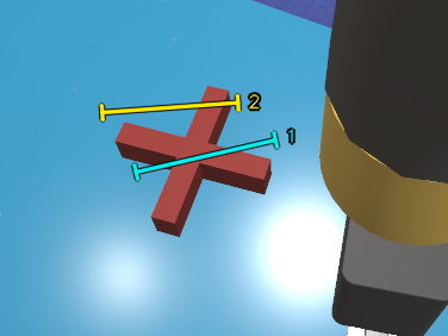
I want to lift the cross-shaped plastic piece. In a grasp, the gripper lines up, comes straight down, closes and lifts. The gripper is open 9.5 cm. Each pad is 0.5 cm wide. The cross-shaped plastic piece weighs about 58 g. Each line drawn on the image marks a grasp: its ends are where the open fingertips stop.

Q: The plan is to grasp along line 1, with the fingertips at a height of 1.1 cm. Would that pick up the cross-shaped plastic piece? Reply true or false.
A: true
